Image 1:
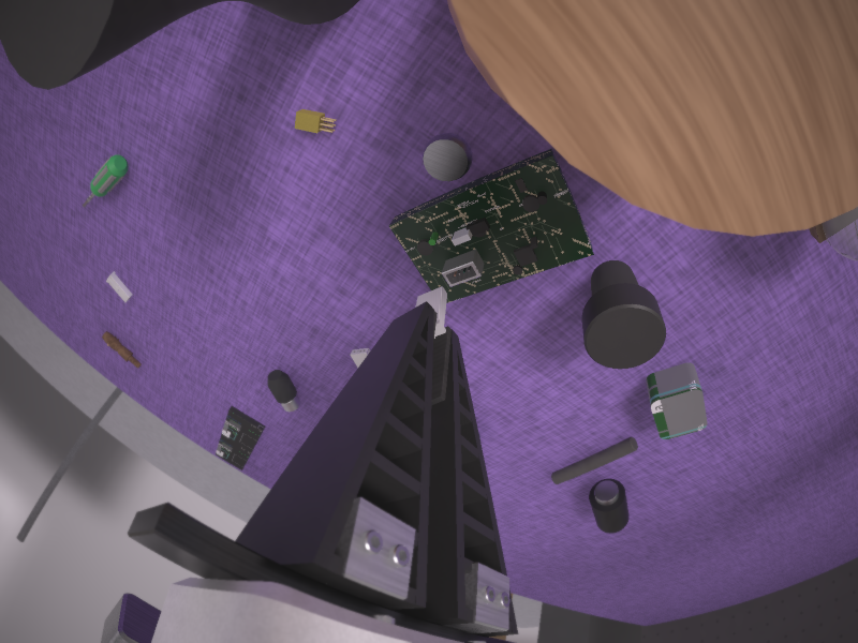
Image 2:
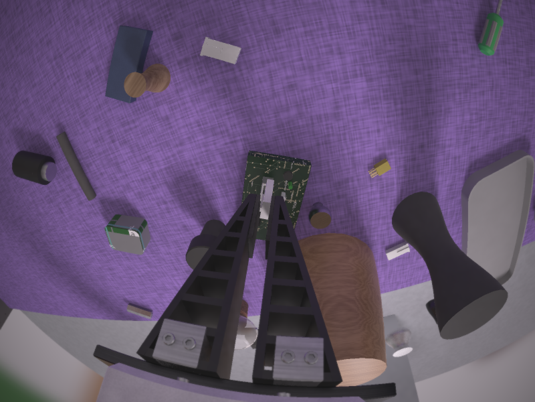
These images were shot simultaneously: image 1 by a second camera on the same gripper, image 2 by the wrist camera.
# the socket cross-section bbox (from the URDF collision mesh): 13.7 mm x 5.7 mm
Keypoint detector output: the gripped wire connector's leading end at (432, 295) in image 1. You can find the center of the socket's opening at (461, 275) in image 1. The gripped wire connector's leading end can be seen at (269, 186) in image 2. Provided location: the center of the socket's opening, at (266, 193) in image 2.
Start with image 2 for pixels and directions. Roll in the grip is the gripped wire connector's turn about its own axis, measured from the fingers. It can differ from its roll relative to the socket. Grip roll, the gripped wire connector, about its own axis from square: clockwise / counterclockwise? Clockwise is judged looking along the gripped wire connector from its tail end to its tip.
clockwise
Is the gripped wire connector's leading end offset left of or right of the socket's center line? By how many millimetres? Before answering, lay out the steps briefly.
Tip at (269, 186), socket at (266, 193)
Gap along the axis ≈ 10.7 mm
Pushed straight in, it lands at (269, 179)
Its miss has a component of 2.6 px right
Scale that way ≈ 1.29 px/mm
Offset = 2.6 / 1.29 = 2.0 mm
Final answer: 2.0 mm right
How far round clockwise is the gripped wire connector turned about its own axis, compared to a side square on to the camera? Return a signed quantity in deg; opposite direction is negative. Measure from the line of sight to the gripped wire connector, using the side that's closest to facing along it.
+3
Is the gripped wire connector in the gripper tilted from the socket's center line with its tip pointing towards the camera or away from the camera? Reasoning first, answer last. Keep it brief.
Tip at (269, 186)
20 mm back along its center line: (266, 203)
If it were straight, that would be at (268, 201)
The difference has a component of 2.9 px away from the camera
At about 1.27 px/mm, that's 2.9 / 1.27 = 2.3 mm
Its tail end leans asin(2.3 / 20) = 7° that way, so its tip points towards the camera
Final answer: towards
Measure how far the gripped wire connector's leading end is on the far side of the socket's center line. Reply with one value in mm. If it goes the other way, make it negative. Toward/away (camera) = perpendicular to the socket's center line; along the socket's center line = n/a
-12.3
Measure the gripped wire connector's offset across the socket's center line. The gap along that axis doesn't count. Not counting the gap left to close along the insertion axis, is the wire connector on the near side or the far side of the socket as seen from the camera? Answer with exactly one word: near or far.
near
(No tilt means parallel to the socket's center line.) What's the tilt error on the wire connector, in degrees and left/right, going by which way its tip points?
3° right
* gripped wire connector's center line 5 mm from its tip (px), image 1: (431, 301)
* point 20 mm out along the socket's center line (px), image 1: (453, 300)
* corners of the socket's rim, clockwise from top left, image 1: (445, 274), (471, 265), (477, 275), (451, 284)
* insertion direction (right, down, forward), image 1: [0.21, -0.64, 0.74]
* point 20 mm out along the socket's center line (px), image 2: (264, 207)
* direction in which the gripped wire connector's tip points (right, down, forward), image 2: [0.09, -0.63, 0.77]
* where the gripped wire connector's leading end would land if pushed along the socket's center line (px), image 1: (437, 282)
